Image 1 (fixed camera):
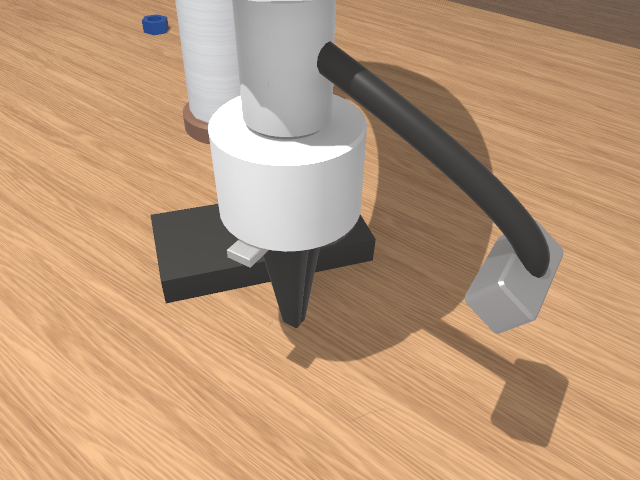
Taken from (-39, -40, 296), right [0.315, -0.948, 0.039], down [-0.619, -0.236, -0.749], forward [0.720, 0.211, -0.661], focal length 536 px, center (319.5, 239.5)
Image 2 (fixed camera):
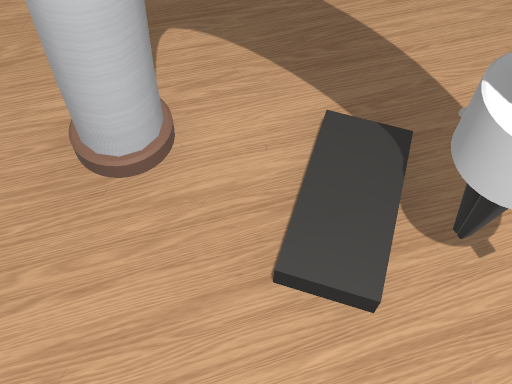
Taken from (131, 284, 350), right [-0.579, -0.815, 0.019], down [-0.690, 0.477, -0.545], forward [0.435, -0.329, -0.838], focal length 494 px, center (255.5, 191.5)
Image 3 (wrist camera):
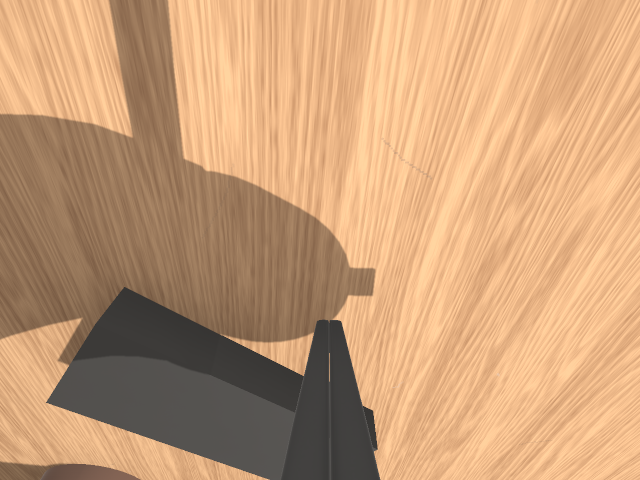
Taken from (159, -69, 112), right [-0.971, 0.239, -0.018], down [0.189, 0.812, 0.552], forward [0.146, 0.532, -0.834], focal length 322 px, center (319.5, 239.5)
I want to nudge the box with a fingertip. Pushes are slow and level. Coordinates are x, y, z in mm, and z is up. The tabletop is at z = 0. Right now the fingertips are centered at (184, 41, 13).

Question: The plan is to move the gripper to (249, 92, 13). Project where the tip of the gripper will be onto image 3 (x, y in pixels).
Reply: (236, 404)

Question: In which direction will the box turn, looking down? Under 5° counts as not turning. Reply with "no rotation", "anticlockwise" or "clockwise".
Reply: no rotation

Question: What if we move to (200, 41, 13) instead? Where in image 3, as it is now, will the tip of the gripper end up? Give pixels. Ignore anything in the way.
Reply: (295, 332)

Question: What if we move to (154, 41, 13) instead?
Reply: (395, 316)

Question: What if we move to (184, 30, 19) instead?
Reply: (323, 321)
